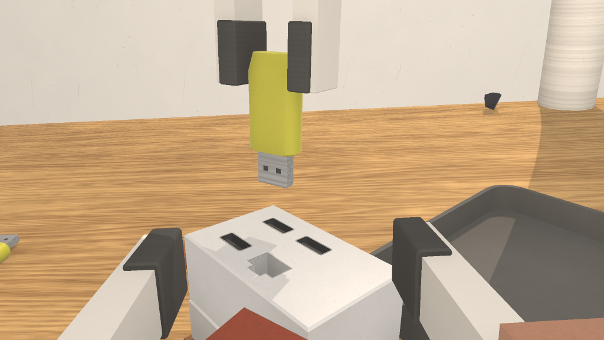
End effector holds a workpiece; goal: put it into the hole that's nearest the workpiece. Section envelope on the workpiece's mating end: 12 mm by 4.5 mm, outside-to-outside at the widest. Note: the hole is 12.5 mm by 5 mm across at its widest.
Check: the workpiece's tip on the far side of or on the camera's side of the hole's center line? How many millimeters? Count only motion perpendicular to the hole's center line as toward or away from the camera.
3.9 mm to the camera's side

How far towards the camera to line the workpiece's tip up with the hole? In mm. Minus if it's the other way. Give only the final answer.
-3.9

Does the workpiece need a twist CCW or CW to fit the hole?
It needs an 18° twist CW.

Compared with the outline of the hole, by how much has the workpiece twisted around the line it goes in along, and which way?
Anticlockwise, 18°.

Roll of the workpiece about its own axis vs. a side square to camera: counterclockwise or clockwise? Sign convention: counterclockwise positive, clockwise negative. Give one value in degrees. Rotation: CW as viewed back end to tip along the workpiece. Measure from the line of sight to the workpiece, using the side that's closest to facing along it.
-34
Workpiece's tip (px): (275, 183)
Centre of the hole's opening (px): (278, 225)
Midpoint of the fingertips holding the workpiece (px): (276, 85)
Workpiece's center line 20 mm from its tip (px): (275, 127)
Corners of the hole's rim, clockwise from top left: (262, 221), (273, 218), (293, 229), (283, 233)
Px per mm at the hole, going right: 2.7
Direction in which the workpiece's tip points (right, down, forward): [-0.02, 0.94, 0.34]
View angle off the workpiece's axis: 68°
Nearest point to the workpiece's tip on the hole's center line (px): (277, 179)
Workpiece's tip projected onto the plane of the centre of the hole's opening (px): (276, 230)
